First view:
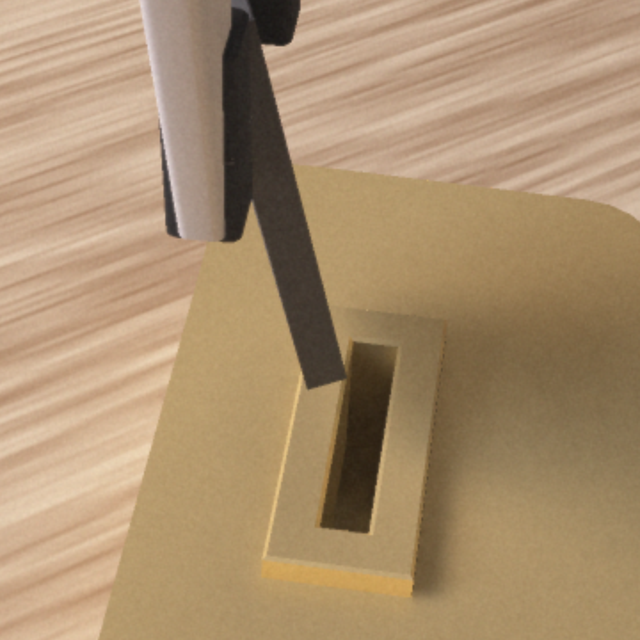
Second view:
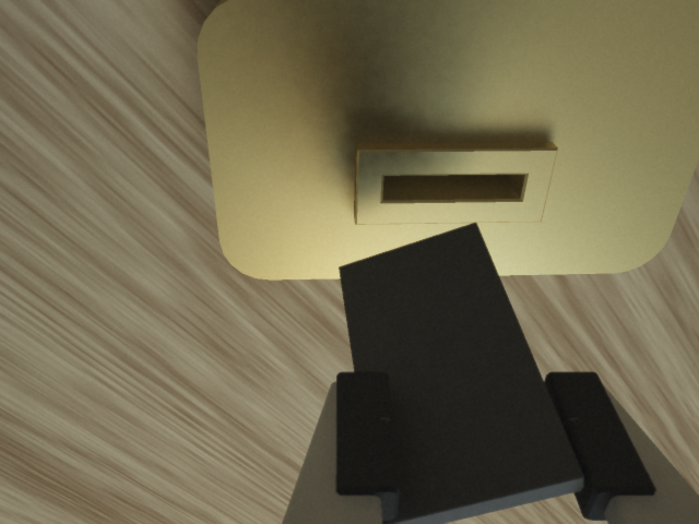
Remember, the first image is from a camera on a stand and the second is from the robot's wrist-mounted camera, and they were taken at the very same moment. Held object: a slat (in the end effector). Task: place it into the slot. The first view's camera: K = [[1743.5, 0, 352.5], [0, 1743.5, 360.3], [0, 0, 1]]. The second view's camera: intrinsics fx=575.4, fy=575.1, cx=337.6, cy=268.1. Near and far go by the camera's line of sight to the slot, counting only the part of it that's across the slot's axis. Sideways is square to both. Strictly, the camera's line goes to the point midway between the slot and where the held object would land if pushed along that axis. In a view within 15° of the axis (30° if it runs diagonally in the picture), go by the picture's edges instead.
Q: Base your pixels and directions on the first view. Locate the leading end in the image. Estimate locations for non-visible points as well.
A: (301, 299)
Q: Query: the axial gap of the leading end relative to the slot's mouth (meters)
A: 0.0099 m
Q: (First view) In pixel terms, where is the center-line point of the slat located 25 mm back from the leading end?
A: (257, 138)
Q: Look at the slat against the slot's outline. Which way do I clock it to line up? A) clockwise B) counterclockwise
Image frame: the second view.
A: A
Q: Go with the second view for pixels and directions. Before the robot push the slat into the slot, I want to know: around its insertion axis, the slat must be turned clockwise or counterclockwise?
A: Clockwise
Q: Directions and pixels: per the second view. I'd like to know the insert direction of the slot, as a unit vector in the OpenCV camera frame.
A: [-0.05, -0.55, 0.84]
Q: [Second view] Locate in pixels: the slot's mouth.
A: (453, 188)
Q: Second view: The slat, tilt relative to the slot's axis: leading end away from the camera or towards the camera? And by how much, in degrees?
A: Towards, 12°
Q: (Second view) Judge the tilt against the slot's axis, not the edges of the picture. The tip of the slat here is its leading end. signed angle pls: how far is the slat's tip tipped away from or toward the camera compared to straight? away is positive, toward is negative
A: -12°
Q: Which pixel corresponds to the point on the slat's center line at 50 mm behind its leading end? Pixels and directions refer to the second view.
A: (479, 506)
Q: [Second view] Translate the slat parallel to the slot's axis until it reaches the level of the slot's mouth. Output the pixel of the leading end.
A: (401, 227)
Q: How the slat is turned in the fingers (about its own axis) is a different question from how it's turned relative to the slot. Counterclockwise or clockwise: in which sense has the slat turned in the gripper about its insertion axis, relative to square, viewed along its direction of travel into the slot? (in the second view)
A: Counterclockwise
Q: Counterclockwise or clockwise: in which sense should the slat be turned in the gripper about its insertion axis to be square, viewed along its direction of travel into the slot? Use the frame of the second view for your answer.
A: Clockwise
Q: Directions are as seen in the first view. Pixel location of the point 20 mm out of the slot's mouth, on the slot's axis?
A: (370, 308)
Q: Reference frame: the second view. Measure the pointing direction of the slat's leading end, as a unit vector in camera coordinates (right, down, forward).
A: [-0.10, -0.70, 0.70]
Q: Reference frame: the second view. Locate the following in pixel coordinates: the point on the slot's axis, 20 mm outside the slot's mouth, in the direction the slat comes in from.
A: (478, 238)
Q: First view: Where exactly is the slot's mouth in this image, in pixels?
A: (360, 430)
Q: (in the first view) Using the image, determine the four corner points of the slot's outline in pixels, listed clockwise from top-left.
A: (353, 338), (398, 344), (369, 531), (319, 524)
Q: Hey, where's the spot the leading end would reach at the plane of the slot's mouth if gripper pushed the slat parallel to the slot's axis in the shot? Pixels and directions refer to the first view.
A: (298, 357)
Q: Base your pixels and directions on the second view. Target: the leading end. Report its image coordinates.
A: (408, 251)
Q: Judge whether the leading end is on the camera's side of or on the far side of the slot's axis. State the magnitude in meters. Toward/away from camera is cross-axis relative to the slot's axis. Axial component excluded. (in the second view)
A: Far side, 0.0040 m
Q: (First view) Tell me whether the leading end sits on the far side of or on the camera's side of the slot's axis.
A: Far side
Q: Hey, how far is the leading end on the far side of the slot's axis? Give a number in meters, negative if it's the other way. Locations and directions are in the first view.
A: 0.0108
